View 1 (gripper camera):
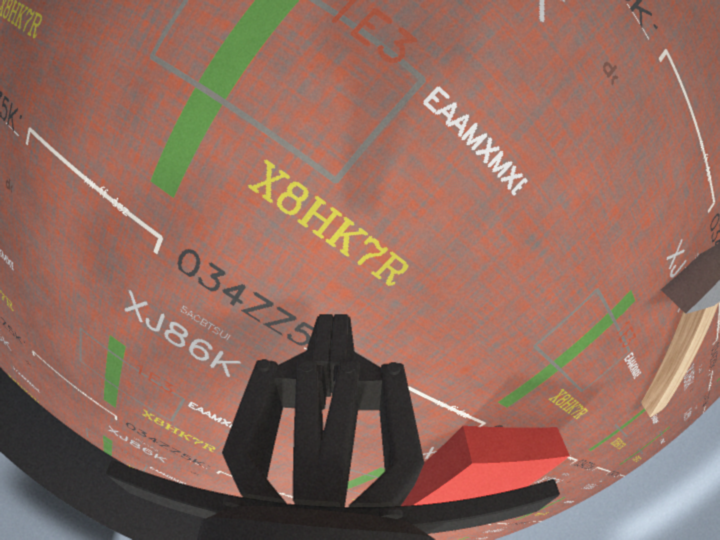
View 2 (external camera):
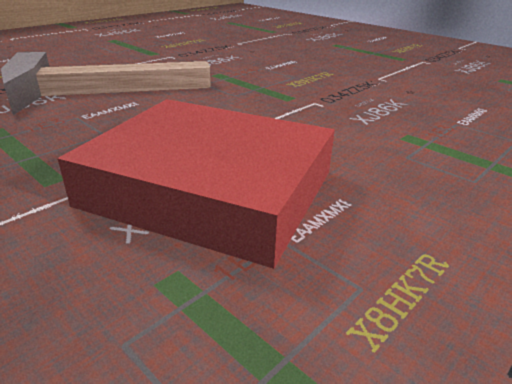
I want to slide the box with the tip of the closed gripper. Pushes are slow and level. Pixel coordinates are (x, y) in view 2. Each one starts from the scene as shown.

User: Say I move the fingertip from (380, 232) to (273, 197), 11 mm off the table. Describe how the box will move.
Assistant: It slides along with almost no turn.

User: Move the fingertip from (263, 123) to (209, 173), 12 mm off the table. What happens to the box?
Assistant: It slides along with almost no turn.
